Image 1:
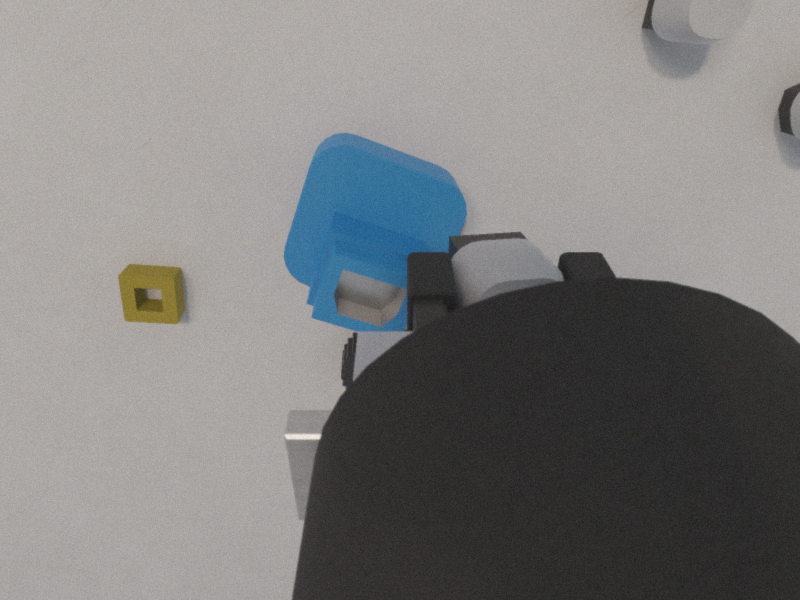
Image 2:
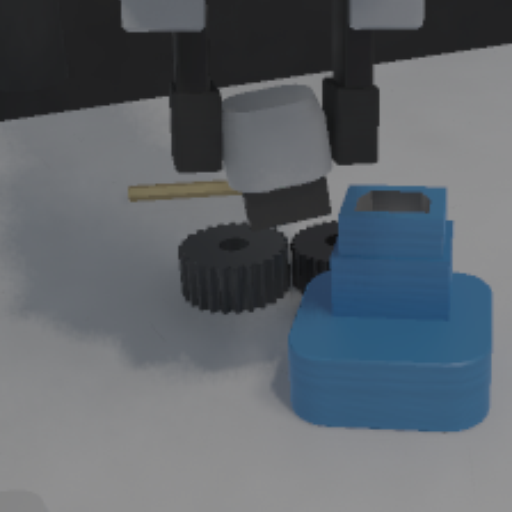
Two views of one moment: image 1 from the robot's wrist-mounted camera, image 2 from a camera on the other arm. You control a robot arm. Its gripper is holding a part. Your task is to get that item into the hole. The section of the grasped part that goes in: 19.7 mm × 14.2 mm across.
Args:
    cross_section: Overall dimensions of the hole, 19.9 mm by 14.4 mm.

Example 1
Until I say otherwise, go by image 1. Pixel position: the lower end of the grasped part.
[482, 257]
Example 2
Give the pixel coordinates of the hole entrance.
[367, 300]
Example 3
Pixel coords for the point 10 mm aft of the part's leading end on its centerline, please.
[494, 274]
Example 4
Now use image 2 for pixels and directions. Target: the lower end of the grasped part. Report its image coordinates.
[287, 212]
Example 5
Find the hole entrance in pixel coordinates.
[394, 201]
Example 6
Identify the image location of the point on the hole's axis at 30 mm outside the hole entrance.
[393, 95]
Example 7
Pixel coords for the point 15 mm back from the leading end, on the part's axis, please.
[277, 156]
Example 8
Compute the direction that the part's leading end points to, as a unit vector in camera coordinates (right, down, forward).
[0.11, 0.92, 0.38]
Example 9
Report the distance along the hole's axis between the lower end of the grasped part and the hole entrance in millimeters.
7.4 mm
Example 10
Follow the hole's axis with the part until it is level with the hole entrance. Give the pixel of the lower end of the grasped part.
[288, 240]
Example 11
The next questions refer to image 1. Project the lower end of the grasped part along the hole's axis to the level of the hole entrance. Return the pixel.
[477, 247]
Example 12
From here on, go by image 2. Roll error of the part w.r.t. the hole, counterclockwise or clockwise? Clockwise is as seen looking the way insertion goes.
Counterclockwise
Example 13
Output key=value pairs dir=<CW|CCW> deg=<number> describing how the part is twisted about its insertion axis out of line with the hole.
dir=CCW deg=20.9
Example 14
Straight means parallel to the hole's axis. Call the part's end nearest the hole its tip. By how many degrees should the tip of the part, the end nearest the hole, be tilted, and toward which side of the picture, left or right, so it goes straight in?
6.6° to the left
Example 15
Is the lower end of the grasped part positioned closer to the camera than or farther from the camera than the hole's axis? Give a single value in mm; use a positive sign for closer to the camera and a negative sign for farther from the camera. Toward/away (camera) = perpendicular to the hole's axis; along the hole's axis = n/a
+22.5
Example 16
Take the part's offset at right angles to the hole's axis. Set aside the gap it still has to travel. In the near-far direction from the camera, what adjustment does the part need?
Move it farther from the camera.
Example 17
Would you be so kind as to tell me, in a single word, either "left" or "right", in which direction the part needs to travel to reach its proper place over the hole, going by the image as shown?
right
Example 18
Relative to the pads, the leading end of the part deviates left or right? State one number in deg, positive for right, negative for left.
+9.5
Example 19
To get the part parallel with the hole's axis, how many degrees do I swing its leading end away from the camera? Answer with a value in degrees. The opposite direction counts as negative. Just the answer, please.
+0.7
